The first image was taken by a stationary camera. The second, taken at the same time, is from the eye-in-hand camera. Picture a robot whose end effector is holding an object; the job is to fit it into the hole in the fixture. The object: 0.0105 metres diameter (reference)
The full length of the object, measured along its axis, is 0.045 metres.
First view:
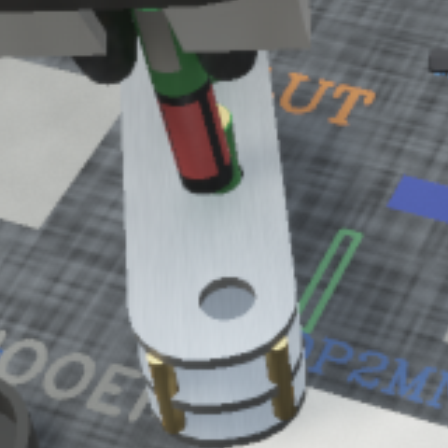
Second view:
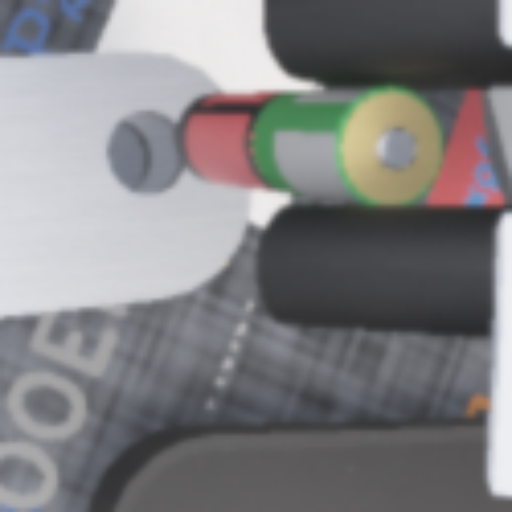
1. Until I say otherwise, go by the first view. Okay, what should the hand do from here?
Swing the object's tail end 4 deg right and 3 deg toward the camera, pivoting on its leading end. Move the object 2.9 mm toward the camera. Then slide it straight in.
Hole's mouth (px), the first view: (227, 298)
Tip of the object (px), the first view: (207, 177)
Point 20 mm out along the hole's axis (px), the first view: (215, 231)
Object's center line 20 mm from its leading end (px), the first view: (185, 97)
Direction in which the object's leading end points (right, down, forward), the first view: [0.12, 0.66, 0.74]
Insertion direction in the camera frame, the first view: [0.03, 0.64, 0.77]
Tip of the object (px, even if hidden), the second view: (216, 138)
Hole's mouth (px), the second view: (147, 152)
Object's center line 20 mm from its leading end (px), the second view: (283, 142)
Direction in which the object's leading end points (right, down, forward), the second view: [-0.26, -0.09, 0.96]
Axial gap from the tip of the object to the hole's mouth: 32.2 mm
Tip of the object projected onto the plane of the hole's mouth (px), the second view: (127, 153)
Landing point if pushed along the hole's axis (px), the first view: (226, 287)

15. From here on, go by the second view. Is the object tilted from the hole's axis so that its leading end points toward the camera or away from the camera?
Away

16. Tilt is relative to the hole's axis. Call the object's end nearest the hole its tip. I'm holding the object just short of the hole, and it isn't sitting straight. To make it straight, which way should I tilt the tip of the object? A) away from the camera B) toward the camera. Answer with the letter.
B
